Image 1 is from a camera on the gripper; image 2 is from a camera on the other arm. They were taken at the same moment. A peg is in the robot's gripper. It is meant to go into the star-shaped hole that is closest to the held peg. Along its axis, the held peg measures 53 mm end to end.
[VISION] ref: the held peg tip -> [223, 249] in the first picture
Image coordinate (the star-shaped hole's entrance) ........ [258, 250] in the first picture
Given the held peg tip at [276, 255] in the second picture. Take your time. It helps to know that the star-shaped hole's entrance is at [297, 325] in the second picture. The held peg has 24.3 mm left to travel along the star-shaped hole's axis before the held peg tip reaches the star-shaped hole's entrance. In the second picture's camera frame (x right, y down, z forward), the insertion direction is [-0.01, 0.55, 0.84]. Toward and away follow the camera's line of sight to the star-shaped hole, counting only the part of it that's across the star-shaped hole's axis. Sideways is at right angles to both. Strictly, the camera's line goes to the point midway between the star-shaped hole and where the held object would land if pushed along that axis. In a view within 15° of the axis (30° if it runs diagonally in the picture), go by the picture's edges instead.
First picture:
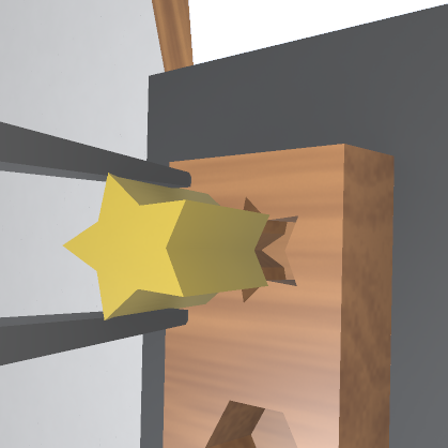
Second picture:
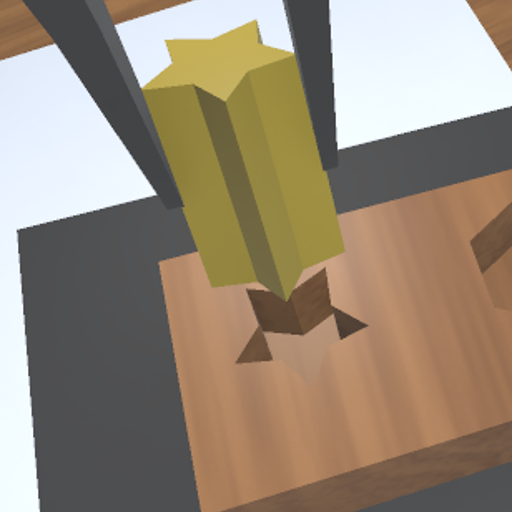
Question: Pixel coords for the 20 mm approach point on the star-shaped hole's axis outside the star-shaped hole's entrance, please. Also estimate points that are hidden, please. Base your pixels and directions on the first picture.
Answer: [216, 249]

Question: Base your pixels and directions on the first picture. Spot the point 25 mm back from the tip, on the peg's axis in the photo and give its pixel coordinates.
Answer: [184, 248]

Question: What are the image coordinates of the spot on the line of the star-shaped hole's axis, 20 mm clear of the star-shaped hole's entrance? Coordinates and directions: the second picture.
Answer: [284, 287]

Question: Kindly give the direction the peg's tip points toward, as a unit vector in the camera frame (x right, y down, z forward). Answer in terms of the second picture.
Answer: [0.09, 0.77, 0.64]

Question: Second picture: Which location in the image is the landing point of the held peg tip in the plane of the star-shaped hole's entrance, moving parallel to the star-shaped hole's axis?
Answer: [292, 304]

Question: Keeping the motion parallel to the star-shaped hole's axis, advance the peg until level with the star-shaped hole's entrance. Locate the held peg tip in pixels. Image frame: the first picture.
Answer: [275, 250]

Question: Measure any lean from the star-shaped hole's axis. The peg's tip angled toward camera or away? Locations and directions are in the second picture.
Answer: toward

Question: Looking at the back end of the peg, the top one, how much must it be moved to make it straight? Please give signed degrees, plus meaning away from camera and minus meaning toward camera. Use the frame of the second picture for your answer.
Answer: -18°

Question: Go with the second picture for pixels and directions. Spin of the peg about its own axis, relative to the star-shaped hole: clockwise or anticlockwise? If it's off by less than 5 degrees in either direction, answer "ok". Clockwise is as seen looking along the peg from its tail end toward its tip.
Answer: ok

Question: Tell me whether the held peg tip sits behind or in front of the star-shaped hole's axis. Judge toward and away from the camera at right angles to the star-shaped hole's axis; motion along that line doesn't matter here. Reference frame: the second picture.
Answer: Behind

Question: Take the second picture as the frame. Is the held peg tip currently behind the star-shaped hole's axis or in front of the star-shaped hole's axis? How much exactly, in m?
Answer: 0.006 m behind
